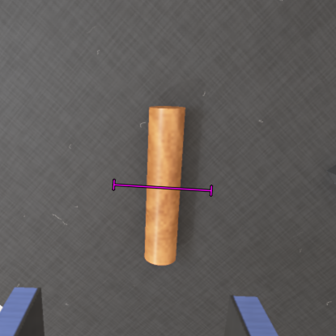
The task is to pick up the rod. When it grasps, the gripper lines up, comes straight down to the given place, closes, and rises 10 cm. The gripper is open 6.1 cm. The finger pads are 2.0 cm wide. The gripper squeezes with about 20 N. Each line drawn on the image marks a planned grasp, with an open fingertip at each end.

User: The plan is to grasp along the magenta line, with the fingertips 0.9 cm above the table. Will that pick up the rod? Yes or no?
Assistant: Yes
